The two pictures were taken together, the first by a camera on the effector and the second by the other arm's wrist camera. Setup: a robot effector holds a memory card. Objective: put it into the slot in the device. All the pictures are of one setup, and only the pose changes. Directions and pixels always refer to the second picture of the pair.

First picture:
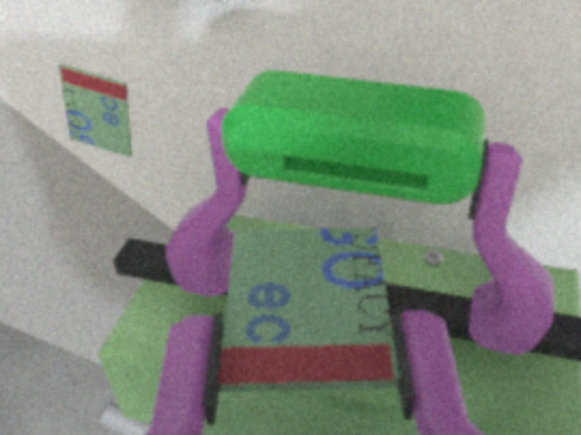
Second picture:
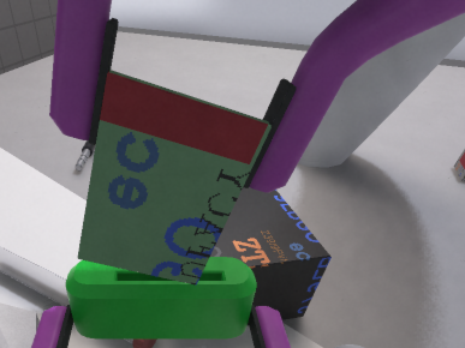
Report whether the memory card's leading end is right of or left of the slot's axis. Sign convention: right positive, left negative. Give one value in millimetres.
-6.6
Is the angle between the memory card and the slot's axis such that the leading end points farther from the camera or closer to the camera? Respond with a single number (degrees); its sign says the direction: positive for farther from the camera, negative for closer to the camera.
0
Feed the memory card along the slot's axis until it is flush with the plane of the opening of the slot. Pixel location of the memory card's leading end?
(140, 298)
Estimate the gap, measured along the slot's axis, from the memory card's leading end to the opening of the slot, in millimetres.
8.0

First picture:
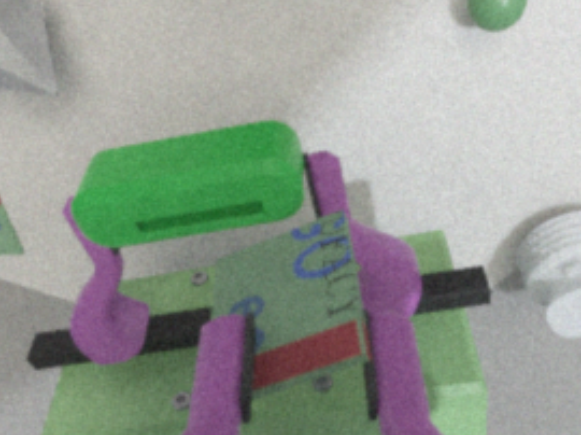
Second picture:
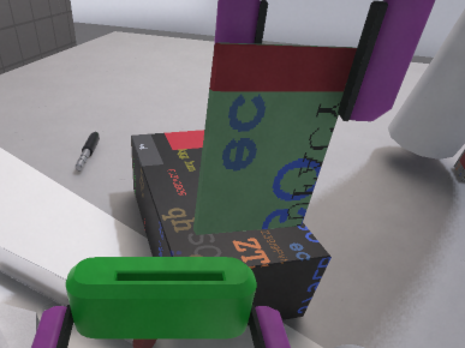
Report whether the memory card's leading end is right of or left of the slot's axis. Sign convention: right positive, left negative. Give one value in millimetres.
16.1
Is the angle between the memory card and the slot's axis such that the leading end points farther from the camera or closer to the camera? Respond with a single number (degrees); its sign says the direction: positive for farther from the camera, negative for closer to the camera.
-3
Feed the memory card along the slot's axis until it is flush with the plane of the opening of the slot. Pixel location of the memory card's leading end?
(240, 271)
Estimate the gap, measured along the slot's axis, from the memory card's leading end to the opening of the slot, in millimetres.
11.7

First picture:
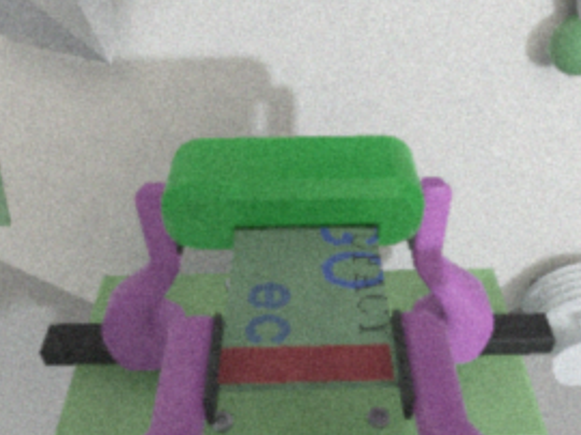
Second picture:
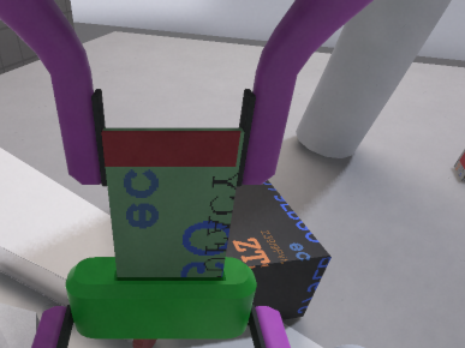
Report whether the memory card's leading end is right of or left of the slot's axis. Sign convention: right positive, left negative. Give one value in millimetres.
0.0
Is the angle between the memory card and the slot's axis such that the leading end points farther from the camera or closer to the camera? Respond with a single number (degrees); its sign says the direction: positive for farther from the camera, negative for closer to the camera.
0
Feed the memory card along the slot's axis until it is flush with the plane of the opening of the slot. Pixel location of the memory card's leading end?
(169, 275)
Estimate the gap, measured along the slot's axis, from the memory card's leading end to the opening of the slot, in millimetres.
0.2

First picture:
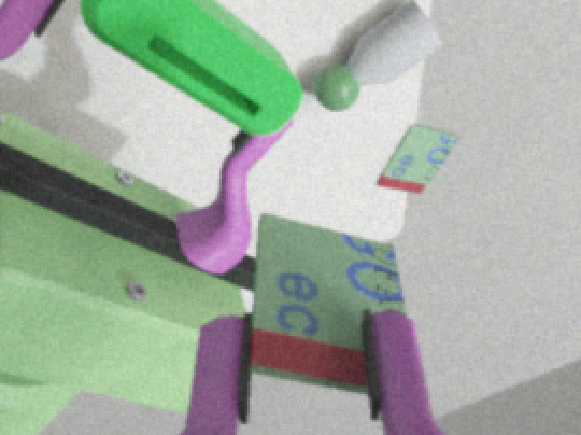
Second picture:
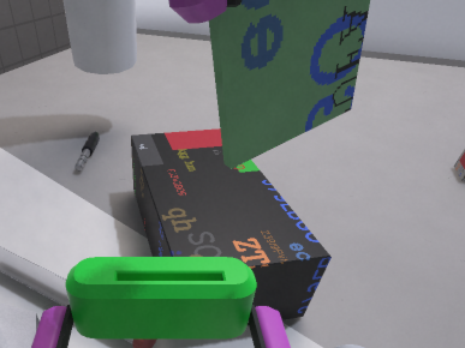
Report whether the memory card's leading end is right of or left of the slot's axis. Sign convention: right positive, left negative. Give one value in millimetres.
19.4
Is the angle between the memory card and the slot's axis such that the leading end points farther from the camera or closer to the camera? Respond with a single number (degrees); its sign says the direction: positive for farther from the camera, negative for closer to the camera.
11
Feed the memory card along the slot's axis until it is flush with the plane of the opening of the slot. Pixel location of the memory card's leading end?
(255, 278)
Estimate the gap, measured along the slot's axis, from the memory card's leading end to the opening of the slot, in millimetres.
31.2

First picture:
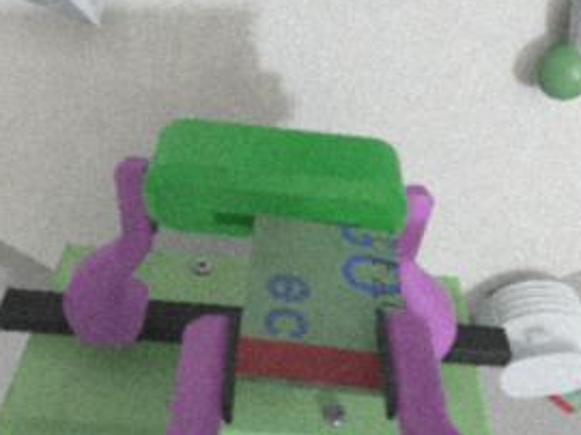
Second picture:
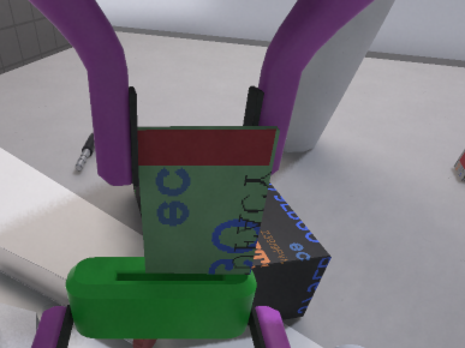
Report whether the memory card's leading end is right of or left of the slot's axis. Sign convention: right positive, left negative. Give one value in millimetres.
6.3
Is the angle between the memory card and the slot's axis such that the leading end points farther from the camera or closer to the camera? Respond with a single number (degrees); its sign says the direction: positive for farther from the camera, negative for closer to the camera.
2
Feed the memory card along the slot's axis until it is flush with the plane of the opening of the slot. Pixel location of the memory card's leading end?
(197, 272)
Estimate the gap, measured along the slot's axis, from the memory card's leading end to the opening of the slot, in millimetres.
0.4
